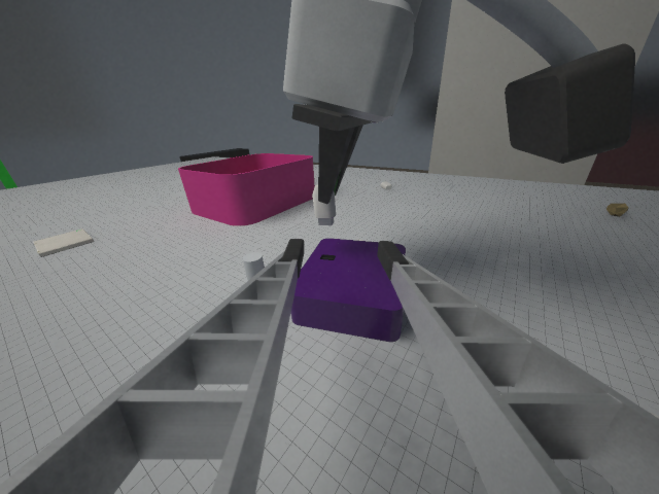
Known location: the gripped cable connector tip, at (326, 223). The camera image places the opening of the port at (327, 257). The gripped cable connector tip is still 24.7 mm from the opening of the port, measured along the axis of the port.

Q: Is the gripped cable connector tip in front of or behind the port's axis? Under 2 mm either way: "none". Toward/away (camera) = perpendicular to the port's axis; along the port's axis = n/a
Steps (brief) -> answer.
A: Tip at (326, 223), port at (327, 257)
Gap along the axis ≈ 24.7 mm
Pushed straight in, it lands at (327, 252)
Its miss has a component of 5.3 px away from the viewer
Scale that way ≈ 0.62 px/mm
Offset = 5.3 / 0.62 = 8.5 mm
So: behind
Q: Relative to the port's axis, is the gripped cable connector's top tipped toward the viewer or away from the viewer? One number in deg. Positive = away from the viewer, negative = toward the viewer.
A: 0
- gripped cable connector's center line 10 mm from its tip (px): (325, 211)
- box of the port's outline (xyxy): [319, 254, 336, 260]
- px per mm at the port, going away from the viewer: 0.6
